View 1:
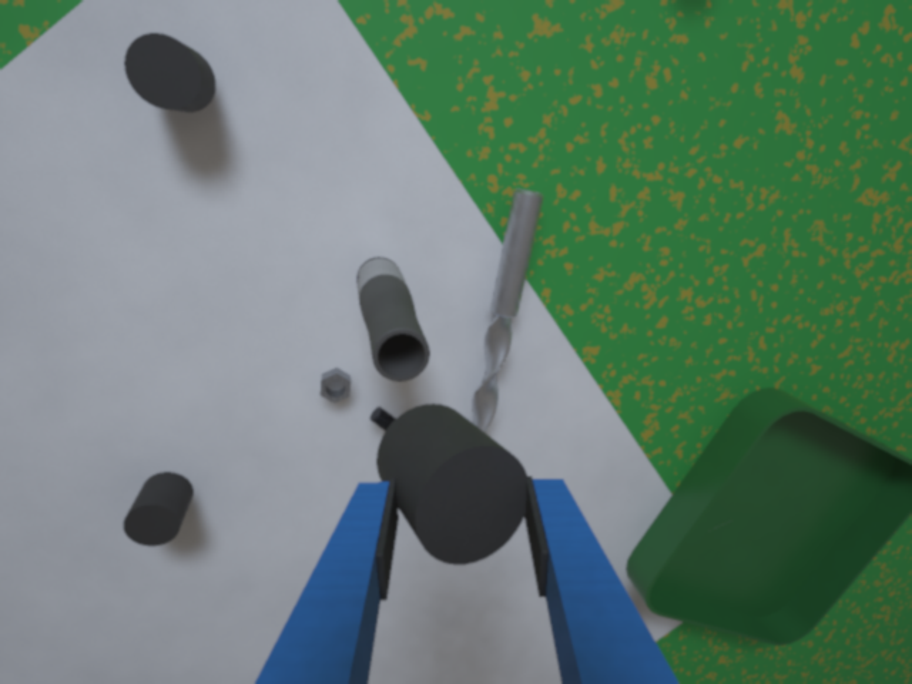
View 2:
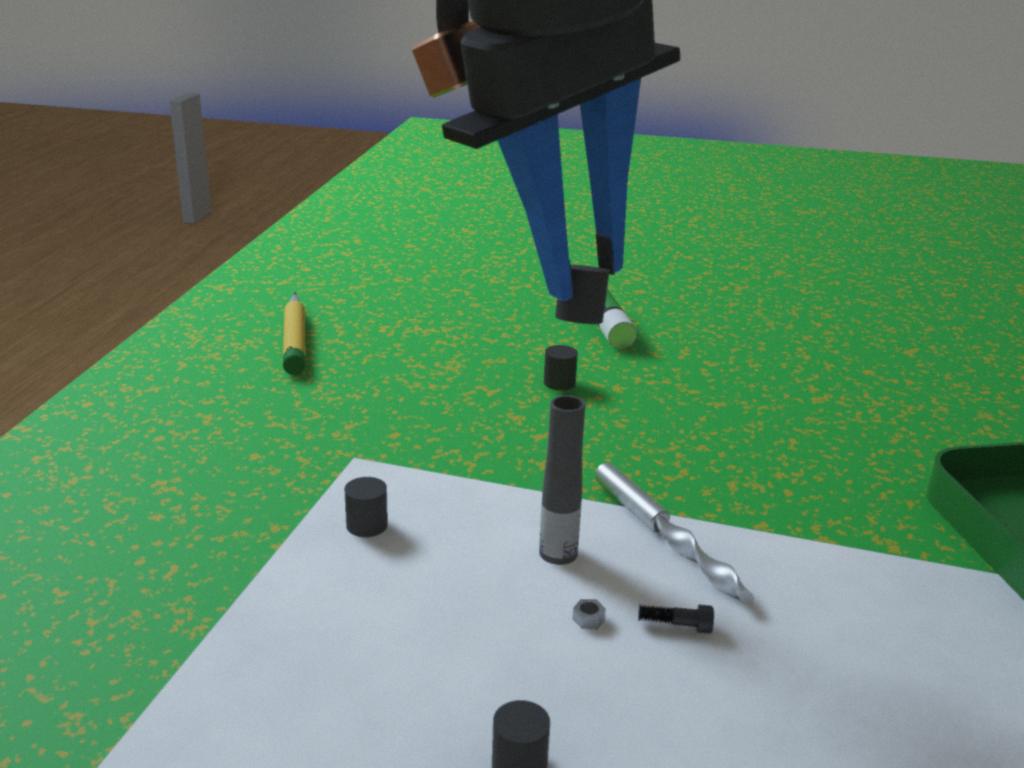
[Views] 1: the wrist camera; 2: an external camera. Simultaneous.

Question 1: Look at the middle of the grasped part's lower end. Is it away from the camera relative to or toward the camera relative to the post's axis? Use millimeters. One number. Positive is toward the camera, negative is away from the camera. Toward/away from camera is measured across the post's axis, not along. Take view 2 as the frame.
2.5

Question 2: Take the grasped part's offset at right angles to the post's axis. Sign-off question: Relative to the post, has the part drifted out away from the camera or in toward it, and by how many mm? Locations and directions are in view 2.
In toward the camera, 2.5 mm

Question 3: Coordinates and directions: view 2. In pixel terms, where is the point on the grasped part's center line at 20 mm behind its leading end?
[584, 274]

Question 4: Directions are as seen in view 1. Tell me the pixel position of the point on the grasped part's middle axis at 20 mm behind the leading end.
[468, 498]

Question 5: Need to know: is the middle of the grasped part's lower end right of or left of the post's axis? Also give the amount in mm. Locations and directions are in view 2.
right, 2.5 mm

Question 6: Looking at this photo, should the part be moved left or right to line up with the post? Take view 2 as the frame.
It should be moved left.

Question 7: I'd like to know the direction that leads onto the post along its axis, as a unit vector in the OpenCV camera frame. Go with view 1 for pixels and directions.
[-0.22, -0.36, 0.91]

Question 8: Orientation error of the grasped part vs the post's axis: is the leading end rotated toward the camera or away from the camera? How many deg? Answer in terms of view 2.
toward, 15 degrees

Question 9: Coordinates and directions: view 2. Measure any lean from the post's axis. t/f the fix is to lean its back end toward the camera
true

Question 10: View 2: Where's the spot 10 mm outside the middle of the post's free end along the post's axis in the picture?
[569, 383]

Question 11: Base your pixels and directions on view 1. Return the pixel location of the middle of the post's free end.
[401, 355]

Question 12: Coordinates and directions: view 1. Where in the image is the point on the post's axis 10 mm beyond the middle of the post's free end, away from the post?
[405, 370]

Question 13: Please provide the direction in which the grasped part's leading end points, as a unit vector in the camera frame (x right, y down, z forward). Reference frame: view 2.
[-0.11, 0.97, 0.21]

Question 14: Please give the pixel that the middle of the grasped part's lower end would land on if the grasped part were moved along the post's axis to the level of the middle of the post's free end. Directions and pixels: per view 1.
[402, 367]

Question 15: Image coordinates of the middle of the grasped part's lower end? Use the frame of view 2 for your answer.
[578, 319]

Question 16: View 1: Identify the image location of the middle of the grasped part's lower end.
[426, 452]

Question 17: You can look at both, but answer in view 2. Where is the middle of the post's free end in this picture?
[567, 403]

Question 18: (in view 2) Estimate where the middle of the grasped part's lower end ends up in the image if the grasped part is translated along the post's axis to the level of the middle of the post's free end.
[573, 406]

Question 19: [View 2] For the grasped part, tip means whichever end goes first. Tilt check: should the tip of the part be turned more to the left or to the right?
right

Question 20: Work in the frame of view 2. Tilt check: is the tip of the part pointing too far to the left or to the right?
left

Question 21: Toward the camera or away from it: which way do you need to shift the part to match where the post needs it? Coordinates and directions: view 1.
Toward

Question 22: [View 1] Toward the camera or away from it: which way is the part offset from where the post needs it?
Away

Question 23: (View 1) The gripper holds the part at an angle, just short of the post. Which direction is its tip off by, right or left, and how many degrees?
Left, 14 degrees
